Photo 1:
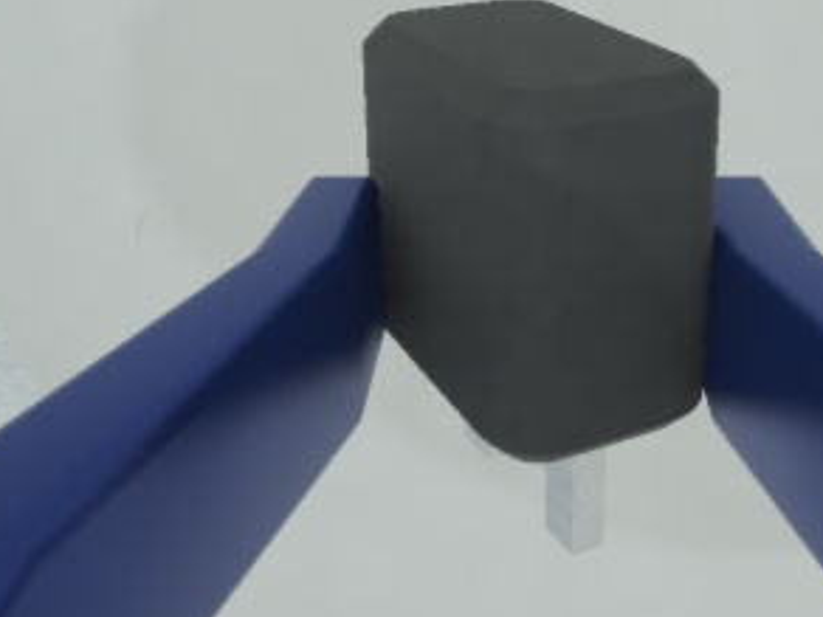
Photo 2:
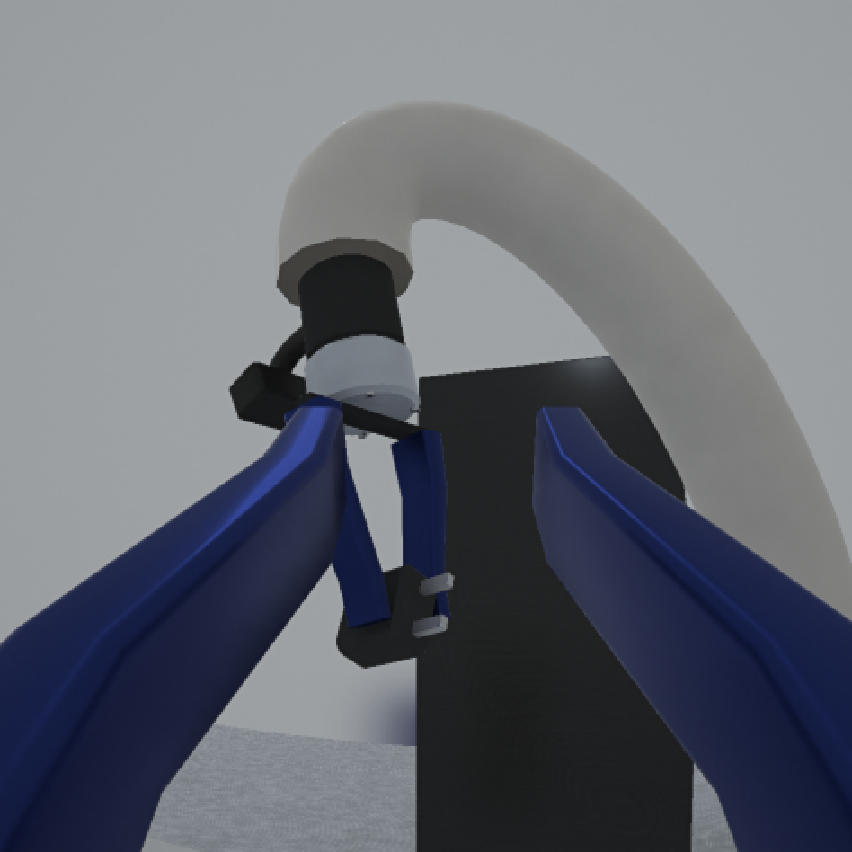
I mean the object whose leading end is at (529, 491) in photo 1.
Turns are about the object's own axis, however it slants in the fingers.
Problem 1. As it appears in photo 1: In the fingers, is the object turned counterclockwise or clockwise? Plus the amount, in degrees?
28 deg counterclockwise

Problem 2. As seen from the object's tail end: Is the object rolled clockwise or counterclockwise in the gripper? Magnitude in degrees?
28 deg counterclockwise
